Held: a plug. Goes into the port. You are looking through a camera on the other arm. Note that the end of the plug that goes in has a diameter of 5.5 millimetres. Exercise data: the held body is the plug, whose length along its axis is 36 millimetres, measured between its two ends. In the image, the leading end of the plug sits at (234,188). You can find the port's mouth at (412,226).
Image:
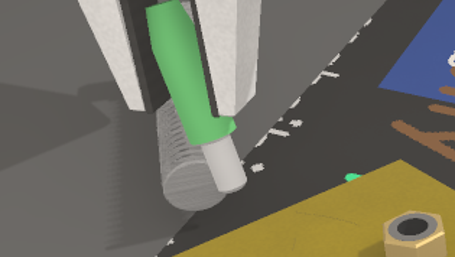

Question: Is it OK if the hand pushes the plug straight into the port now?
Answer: Not yet. Tilt the plug's back end 8° right and 9° toward the camera, pivoting on its tip. Shift the plug 30.4 mm right and 13.5 mm toward the camera. Then push it straight in.
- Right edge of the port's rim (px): (427,223)
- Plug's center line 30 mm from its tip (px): (174,36)
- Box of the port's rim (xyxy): [397, 218, 428, 235]
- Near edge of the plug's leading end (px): (233,192)
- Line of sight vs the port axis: 57°
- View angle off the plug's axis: 73°
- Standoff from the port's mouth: 8.1 mm
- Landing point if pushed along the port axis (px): (243,225)
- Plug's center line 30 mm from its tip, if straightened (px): (196,35)
